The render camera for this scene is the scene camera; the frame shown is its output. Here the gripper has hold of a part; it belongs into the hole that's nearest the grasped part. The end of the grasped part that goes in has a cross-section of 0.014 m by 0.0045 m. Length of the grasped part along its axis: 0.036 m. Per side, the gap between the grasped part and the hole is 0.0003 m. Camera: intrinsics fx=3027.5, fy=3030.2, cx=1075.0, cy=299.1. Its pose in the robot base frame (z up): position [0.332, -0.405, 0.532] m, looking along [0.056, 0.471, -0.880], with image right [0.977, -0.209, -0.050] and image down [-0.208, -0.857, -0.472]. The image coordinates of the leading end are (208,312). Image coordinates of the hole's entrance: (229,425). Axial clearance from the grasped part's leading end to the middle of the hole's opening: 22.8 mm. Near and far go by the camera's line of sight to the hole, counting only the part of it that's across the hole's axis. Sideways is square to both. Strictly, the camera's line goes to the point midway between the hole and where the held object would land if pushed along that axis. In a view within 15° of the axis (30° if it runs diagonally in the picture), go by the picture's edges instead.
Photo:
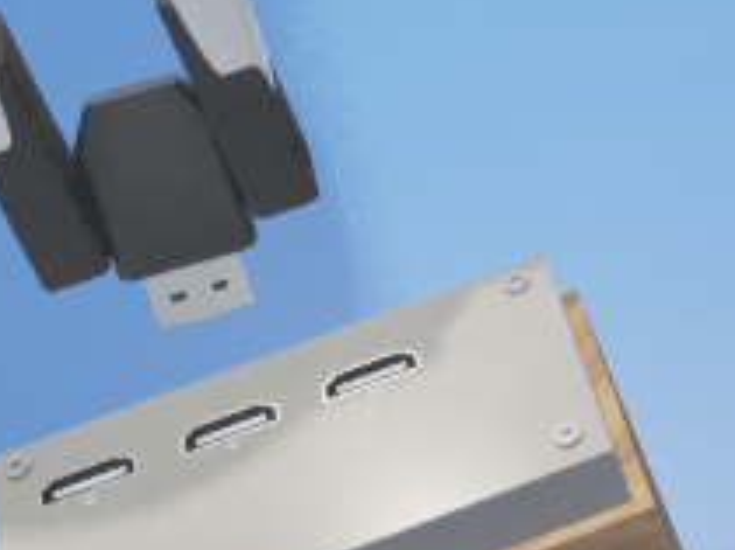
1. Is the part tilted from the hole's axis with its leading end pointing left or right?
Left

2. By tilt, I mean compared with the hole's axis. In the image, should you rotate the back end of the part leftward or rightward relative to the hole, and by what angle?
Leftward, 8°

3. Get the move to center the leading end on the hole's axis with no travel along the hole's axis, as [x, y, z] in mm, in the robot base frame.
[-5.3, -0.1, -0.3]

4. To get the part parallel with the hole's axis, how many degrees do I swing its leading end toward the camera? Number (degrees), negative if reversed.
-19

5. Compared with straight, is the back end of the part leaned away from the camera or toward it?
Away from the camera

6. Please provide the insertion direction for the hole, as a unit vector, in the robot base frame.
[0.06, -0.33, -0.94]

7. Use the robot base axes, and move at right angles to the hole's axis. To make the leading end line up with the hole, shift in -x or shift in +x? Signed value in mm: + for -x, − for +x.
5
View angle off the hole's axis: 50°
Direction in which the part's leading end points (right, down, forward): [0.21, 0.90, 0.38]
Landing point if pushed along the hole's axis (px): (262,417)
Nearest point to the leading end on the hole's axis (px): (174,321)
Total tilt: 21°
